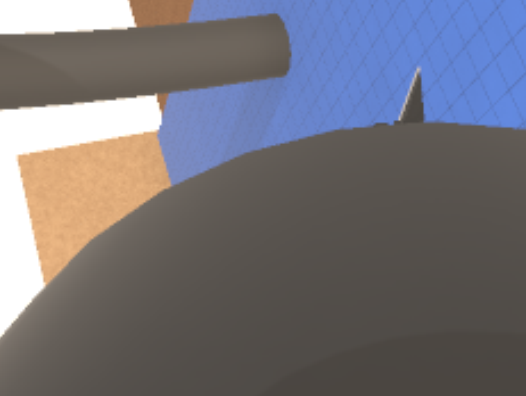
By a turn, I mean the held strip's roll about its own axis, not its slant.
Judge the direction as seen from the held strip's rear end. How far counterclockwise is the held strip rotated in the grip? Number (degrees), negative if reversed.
-19
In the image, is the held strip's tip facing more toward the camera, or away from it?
Away
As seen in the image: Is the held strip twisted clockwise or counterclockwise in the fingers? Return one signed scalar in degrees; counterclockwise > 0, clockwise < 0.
-19
